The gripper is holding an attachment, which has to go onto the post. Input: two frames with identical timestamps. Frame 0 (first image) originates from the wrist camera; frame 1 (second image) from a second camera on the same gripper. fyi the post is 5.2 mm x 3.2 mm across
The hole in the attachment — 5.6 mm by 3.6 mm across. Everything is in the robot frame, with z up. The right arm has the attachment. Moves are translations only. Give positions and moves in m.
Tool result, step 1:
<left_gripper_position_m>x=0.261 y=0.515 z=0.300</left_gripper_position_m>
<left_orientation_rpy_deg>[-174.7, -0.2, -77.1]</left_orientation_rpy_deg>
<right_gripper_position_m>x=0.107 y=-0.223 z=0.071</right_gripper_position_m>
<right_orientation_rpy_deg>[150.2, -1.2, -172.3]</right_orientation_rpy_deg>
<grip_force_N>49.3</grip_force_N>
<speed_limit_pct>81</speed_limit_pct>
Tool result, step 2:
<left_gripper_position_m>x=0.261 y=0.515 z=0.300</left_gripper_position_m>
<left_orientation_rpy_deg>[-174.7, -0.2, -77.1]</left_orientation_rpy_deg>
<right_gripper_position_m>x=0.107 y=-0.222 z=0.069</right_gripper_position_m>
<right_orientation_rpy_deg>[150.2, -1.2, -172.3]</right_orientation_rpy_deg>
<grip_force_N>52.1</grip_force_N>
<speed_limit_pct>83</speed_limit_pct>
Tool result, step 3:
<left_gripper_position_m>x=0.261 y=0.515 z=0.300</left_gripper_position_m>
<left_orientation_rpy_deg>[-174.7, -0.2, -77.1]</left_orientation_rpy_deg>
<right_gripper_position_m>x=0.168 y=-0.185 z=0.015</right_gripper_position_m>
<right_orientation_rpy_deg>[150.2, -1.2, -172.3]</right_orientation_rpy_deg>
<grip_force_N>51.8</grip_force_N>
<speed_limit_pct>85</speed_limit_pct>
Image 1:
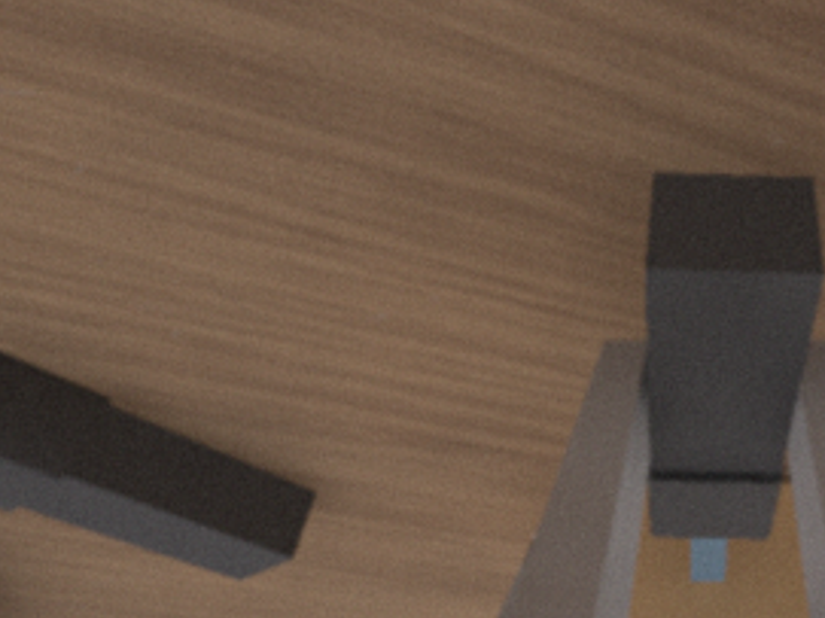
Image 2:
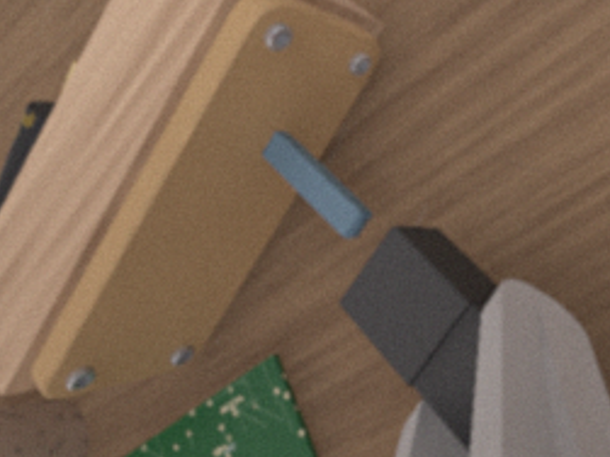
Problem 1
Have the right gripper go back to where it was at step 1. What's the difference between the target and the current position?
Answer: x=-0.061 y=-0.038 z=0.056
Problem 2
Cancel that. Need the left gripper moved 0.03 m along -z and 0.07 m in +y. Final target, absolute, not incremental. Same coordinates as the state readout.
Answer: x=0.261 y=0.585 z=0.270
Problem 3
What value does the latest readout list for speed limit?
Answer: 85%
